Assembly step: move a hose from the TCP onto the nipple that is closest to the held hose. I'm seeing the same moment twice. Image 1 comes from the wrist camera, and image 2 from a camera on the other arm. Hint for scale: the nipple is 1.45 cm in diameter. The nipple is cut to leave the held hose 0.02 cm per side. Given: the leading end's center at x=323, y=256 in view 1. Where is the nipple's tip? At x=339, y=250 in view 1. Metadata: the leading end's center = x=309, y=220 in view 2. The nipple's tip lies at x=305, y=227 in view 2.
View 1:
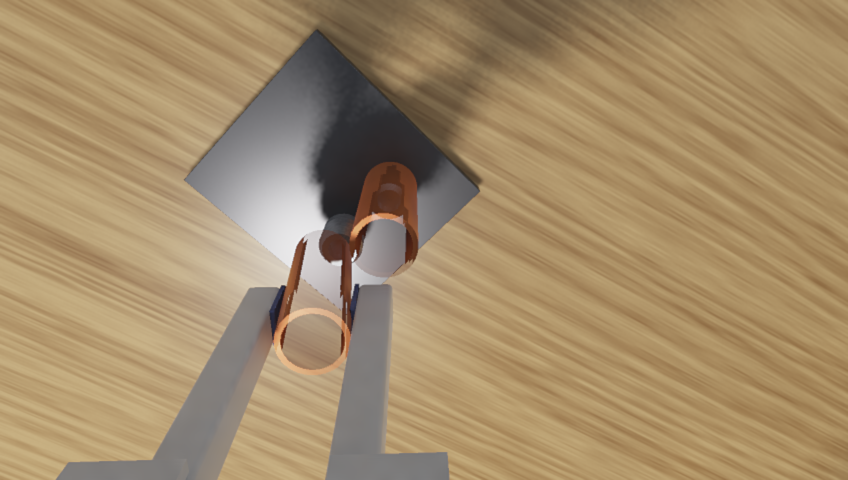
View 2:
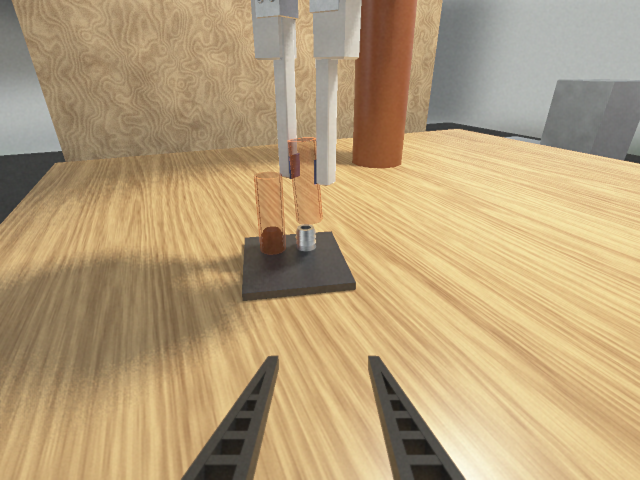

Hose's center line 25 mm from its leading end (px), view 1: x=319, y=290
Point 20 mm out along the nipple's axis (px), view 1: x=331, y=276
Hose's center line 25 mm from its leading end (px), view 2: x=306, y=183
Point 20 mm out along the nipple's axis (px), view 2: x=305, y=199
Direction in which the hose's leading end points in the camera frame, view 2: [0.08, 0.91, 0.41]
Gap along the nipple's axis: 6.7 mm
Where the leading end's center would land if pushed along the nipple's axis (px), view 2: x=309, y=229
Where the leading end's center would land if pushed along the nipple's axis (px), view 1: x=326, y=248
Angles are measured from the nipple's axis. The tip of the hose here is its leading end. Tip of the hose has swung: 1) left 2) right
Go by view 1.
1
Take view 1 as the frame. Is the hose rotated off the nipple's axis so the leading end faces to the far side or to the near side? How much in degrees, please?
2° to the far side
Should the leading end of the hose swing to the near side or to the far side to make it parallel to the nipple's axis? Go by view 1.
Near side
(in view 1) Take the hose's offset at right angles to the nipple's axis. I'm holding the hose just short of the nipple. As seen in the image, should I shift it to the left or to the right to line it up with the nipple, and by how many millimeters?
To the right, 4.2 mm
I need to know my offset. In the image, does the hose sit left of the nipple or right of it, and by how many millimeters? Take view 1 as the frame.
Left of it, 4.2 mm
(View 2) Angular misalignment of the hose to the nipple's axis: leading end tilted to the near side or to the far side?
Near side
